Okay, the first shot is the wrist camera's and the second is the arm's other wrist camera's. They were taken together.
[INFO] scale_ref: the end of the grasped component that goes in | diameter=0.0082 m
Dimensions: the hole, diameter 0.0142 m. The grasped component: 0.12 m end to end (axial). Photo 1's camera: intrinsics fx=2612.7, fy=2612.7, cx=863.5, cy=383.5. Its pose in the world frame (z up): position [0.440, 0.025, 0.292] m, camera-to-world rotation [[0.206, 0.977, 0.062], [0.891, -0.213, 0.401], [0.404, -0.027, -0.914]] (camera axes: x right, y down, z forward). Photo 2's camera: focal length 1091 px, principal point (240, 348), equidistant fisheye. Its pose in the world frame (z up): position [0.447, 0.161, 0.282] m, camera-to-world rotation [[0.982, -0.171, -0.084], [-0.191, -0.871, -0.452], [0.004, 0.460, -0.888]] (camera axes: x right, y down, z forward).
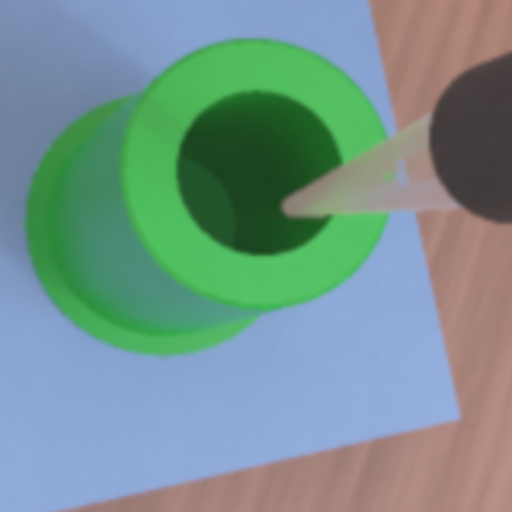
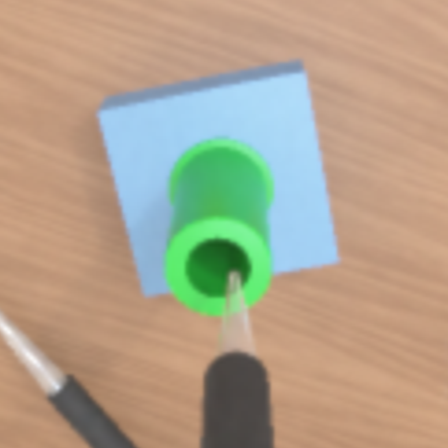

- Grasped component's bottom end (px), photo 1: (292, 206)
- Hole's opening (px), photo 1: (260, 173)
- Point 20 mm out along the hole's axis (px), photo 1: (310, 147)
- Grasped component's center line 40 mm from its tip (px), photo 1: (449, 159)
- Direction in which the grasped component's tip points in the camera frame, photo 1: [-0.46, 0.02, 0.89]
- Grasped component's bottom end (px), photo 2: (234, 275)
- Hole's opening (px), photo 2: (218, 268)
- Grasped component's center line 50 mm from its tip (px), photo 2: (236, 376)
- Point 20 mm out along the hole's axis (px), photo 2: (216, 307)
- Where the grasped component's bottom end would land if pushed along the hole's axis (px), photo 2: (234, 262)
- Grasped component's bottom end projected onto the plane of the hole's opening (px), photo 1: (276, 213)
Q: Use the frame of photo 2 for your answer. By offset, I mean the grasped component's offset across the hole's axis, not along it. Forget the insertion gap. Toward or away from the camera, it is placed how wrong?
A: Too much toward the camera
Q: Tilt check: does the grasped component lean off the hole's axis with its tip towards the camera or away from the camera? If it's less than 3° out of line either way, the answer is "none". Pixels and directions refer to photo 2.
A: Away
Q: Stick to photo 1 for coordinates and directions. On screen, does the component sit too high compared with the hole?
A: No
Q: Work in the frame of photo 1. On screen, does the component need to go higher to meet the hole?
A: Yes
